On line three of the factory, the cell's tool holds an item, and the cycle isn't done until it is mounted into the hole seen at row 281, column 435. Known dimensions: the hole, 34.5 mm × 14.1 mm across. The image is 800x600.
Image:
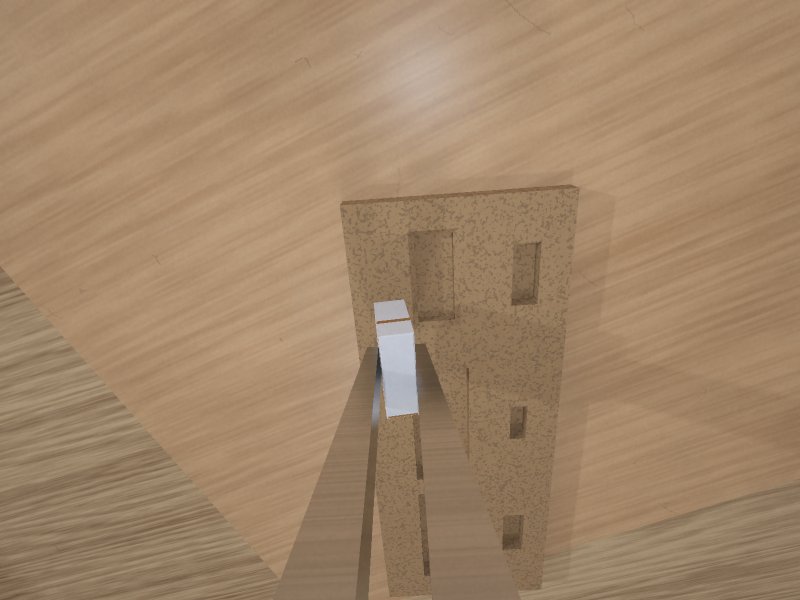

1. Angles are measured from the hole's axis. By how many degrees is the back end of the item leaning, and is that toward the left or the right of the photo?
6°, toward the right.
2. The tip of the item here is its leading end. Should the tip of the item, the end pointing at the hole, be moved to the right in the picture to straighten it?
Yes
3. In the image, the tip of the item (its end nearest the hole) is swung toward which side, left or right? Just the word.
left
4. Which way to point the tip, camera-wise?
Away from the camera.
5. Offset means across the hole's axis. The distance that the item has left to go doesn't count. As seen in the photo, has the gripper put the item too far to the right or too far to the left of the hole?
It has put it too far to the left.
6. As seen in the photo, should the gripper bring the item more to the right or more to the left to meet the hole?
It should bring it more to the right.
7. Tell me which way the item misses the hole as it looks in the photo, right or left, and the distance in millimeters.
Left, 17.6 millimeters
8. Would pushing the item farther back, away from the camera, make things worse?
Yes
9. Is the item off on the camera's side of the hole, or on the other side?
the other side
